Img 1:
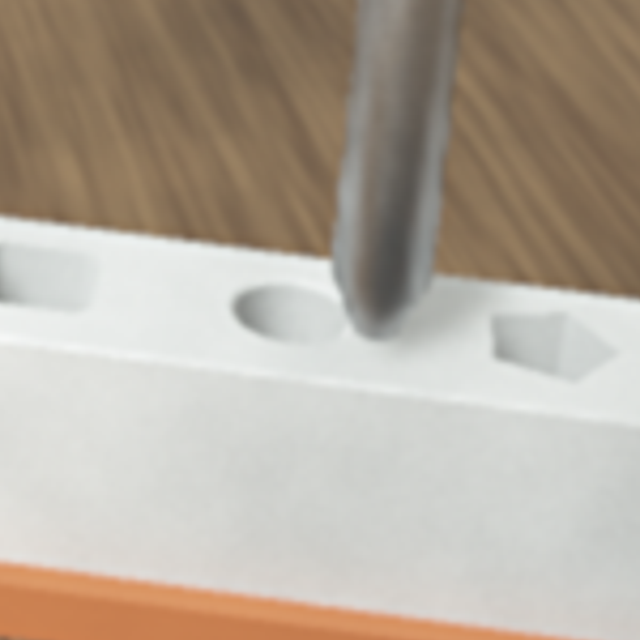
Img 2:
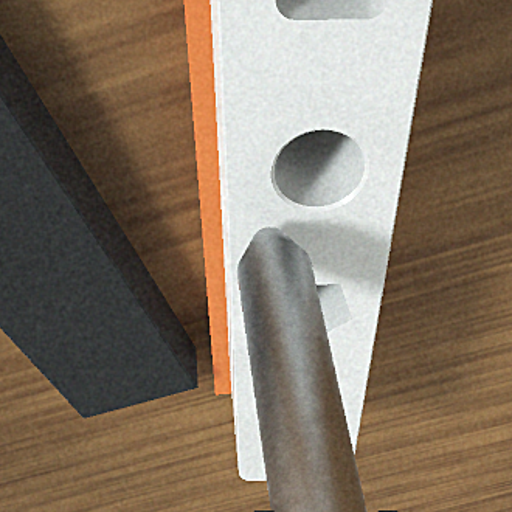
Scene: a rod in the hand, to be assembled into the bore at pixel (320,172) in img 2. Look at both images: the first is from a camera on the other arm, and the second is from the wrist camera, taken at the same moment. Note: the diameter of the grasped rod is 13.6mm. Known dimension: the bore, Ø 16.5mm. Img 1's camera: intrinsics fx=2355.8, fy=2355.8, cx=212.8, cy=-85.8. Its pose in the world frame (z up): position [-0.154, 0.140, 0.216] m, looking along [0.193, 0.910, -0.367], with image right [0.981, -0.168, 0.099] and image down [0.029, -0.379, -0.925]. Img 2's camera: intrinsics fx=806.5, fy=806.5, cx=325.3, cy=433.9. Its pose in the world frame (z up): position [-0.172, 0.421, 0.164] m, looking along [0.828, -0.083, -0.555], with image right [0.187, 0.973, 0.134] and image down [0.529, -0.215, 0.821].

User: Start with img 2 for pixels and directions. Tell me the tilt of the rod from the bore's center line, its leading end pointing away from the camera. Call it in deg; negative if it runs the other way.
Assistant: 1
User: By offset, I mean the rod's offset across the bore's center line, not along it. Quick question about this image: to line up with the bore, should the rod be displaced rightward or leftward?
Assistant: It should be displaced rightward.
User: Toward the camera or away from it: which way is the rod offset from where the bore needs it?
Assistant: Away
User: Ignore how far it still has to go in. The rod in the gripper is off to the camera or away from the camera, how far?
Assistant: Away from the camera, 9.7 mm.
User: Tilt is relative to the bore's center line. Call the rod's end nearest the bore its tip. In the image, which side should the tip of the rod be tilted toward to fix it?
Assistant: Right
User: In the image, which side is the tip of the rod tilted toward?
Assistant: Left
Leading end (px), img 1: [375, 329]
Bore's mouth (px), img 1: [292, 310]
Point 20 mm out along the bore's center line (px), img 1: [308, 184]
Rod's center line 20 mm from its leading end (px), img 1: [390, 197]
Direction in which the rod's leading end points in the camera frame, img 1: [-0.07, 0.94, 0.34]
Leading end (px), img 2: [269, 240]
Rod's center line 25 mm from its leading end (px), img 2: [287, 338]
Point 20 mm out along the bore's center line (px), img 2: [335, 249]
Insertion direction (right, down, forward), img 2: [-0.13, -0.82, 0.55]
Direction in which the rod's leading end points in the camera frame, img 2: [-0.16, -0.80, 0.57]
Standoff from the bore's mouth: 4.4 mm
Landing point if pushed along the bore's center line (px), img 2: [266, 224]
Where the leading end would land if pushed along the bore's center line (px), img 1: [371, 357]
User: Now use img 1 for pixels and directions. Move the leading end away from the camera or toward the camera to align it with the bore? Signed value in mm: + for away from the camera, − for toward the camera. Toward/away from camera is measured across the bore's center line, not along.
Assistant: 9.2
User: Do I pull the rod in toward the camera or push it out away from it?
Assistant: Push it out away from the camera, 9.2 mm.
